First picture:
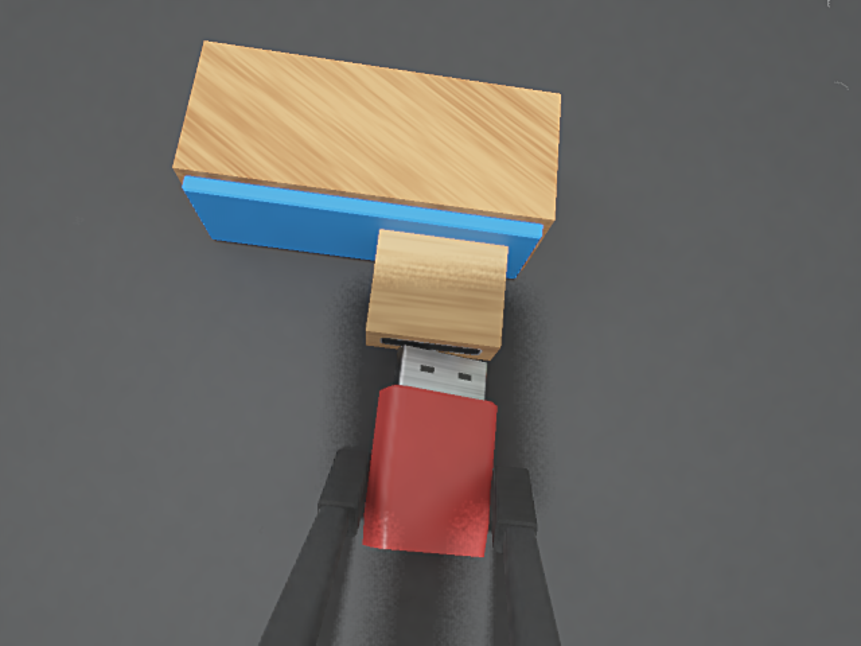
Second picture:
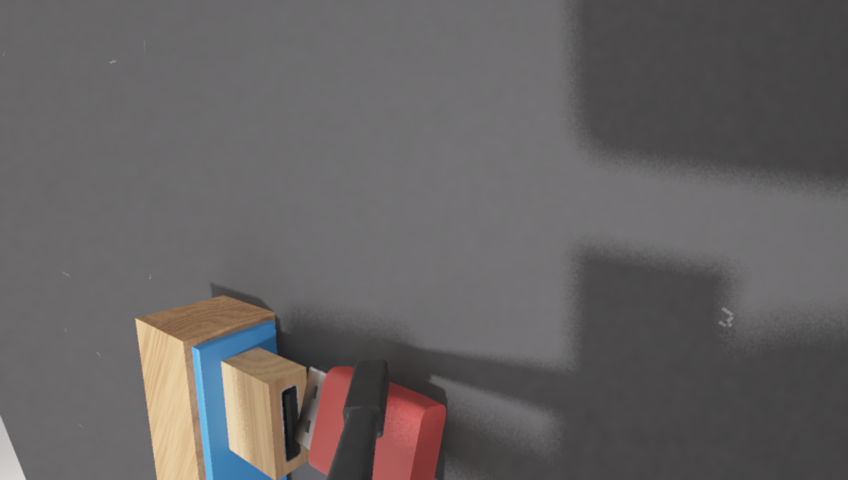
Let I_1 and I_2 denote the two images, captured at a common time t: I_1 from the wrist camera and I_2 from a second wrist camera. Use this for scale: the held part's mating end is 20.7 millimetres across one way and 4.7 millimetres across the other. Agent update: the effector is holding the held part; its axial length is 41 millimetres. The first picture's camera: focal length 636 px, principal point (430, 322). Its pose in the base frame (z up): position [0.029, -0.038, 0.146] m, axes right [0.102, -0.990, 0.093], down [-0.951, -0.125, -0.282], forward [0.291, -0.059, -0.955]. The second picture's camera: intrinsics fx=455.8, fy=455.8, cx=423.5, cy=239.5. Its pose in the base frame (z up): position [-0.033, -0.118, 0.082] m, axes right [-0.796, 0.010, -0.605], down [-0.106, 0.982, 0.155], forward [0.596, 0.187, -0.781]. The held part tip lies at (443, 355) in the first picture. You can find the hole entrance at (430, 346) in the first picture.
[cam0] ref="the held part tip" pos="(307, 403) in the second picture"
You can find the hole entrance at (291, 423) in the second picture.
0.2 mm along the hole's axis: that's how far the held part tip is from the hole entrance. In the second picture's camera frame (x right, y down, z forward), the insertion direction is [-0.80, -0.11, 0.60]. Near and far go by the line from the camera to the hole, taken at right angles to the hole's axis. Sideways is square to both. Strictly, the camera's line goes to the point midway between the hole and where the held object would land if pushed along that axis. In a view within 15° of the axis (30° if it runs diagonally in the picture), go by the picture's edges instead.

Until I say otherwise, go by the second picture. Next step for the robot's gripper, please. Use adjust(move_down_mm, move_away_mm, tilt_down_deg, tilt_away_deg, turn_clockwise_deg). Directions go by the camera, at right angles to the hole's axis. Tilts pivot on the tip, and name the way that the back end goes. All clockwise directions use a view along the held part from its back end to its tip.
adjust(6.4, -1.6, 0, 0, -19)
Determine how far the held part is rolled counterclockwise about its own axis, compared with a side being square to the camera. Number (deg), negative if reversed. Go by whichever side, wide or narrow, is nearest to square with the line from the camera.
+24
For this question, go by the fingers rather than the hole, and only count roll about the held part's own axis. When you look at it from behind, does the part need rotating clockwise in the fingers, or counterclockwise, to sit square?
counterclockwise
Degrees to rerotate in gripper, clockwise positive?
-24°
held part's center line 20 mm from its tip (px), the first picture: (434, 446)
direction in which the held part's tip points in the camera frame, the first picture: [0.10, -0.95, 0.29]
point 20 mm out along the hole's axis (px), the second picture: (342, 451)
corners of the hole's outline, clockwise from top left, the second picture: (280, 391), (296, 384), (300, 453), (286, 462)
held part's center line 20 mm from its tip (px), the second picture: (358, 428)
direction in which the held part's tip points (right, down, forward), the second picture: [-0.80, -0.11, 0.60]
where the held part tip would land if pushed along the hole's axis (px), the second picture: (307, 402)
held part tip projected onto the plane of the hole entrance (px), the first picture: (443, 354)
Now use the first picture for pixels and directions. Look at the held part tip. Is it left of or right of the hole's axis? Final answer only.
right
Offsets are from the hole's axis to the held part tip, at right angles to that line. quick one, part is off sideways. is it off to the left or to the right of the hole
to the right
